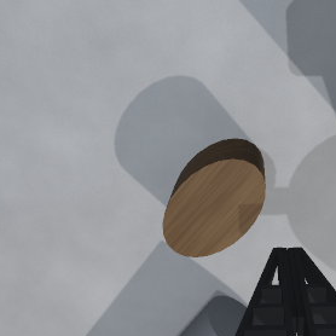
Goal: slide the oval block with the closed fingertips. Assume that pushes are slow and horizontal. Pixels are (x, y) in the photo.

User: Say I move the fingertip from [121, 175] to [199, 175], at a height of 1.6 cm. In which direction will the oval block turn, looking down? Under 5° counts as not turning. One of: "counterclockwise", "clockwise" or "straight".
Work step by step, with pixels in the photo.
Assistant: In the photo, it goes mostly right.
The center of mass is at [215, 196].
The push's line passes above the center of mass.
Pushing right, above the center of mass, turns it clockwise.
Answer: clockwise
